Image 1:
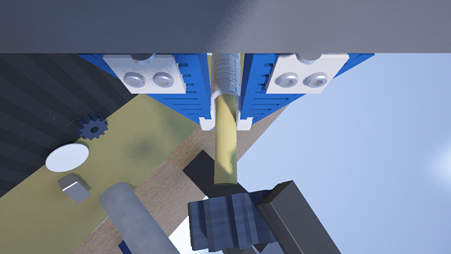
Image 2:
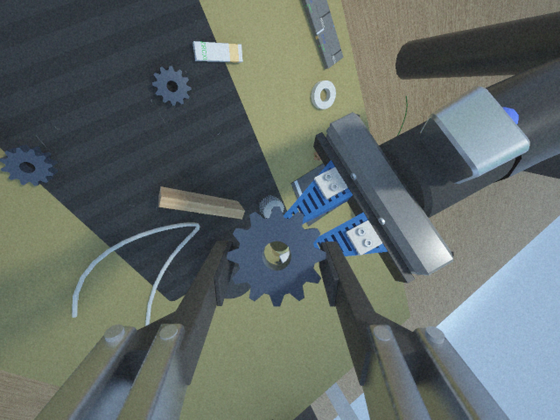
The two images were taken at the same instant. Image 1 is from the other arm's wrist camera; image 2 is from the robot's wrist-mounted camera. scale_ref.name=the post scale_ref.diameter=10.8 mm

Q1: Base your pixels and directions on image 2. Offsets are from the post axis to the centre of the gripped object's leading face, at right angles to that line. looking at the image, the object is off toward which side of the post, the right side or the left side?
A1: the left side

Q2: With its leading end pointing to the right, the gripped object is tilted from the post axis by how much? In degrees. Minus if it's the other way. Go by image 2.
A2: -3

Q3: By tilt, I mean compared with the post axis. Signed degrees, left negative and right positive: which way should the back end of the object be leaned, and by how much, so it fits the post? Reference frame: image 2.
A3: -3°

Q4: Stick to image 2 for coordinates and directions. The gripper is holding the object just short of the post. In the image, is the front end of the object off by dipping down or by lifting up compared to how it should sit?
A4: up

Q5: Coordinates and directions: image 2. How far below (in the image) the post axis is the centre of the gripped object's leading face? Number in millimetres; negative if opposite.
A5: 5.7

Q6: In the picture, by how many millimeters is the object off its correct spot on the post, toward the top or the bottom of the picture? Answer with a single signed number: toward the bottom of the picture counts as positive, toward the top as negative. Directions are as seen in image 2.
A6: +5.7 mm
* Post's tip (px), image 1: (225, 184)
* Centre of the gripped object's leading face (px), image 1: (235, 195)
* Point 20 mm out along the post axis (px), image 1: (225, 232)
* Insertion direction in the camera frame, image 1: [0.00, -0.92, 0.38]
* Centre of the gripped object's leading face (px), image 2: (276, 251)
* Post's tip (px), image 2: (279, 241)
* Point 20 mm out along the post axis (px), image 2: (277, 238)
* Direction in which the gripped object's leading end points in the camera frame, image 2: [-0.01, 0.07, 1.00]
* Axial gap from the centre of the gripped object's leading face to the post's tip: 4.8 mm
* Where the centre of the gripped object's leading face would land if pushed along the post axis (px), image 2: (277, 252)
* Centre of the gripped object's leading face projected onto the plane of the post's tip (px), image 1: (235, 185)
